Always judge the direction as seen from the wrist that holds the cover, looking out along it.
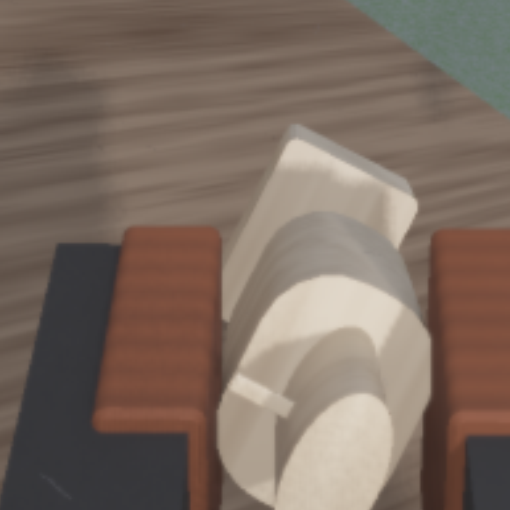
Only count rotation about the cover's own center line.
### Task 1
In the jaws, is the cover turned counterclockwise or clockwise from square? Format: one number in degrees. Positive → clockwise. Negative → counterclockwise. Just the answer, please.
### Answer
27
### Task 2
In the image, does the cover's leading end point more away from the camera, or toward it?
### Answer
away
